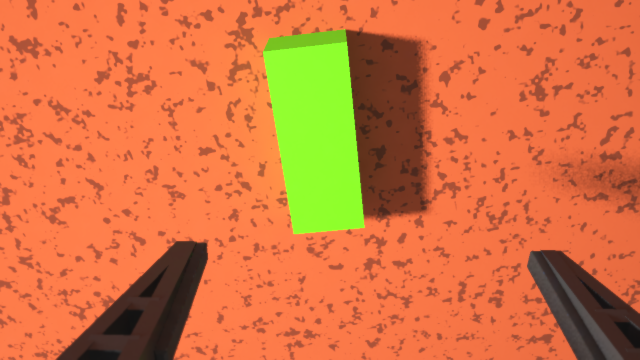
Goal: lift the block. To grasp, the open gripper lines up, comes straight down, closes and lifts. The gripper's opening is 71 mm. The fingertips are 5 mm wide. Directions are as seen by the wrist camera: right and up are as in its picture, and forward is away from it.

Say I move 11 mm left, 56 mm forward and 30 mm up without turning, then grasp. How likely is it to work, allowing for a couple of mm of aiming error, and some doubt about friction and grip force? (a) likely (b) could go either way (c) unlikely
b

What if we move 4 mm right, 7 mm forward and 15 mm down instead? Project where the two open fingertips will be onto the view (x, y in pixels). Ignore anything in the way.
(229, 311) and (532, 319)

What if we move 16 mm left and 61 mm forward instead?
(198, 226) and (408, 231)

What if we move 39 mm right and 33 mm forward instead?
(367, 234) and (617, 240)

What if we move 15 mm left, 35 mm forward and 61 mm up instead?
(183, 24) and (428, 29)

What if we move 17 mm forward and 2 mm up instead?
(221, 232) and (501, 239)

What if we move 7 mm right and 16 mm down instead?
(238, 322) and (558, 330)

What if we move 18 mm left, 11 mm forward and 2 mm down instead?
(142, 251) and (433, 258)
